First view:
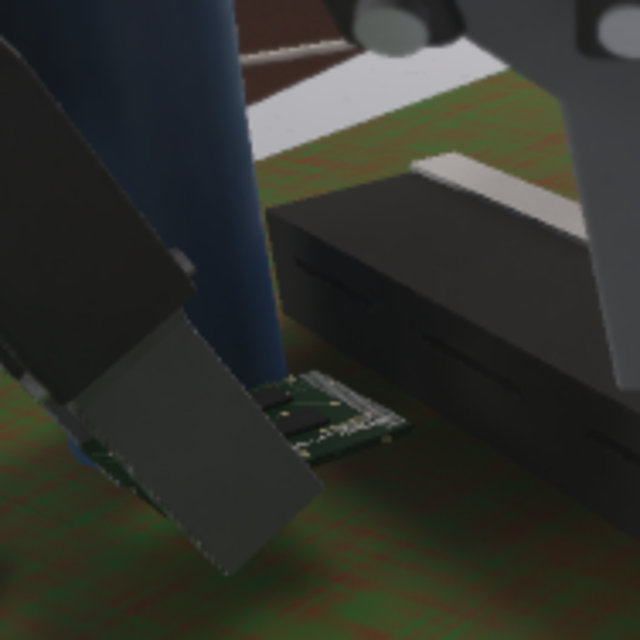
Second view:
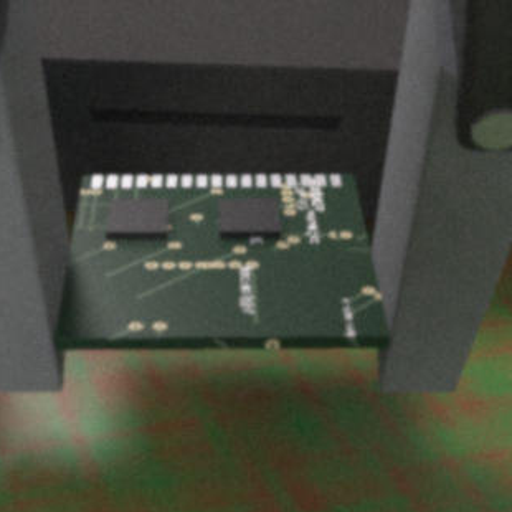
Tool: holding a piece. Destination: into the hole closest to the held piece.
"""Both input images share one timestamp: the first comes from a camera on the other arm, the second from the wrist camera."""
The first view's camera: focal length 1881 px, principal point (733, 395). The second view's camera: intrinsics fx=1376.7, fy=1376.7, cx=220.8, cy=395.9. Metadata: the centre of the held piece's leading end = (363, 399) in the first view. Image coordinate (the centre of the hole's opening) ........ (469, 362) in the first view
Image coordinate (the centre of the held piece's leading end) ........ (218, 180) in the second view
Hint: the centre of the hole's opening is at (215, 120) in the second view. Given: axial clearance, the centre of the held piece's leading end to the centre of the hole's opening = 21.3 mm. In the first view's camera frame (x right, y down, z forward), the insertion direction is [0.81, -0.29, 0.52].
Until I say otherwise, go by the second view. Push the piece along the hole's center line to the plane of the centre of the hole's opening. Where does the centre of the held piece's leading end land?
(222, 121)
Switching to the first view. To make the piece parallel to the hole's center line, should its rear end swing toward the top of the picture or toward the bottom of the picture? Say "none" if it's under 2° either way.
none
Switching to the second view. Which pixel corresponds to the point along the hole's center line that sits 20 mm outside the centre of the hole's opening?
(211, 175)
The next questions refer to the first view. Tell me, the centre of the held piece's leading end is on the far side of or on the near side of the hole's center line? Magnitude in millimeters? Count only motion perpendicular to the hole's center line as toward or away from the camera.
near side, 1 mm
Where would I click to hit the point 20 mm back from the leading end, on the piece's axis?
(257, 434)
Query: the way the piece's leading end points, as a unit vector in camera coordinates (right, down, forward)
[0.78, -0.30, 0.55]
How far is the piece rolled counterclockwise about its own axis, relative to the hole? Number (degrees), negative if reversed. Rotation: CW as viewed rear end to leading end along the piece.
1
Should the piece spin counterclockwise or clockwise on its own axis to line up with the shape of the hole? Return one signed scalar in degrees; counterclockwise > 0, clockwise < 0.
-1
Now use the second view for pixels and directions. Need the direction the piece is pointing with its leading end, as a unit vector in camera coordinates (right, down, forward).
[-0.01, -0.54, 0.84]
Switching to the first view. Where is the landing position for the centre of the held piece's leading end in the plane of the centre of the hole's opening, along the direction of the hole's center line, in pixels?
(471, 364)
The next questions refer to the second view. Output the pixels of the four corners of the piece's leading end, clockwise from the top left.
(83, 175), (352, 173), (352, 184), (83, 186)
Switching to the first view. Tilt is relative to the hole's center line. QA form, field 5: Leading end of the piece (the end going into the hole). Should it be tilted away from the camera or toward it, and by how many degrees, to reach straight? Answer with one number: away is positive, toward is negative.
-2°
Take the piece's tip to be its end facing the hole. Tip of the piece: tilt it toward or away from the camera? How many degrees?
Toward, 2°
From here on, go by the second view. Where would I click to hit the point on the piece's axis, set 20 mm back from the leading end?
(219, 246)
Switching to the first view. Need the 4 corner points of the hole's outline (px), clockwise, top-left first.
(420, 330), (520, 387), (521, 398), (422, 340)
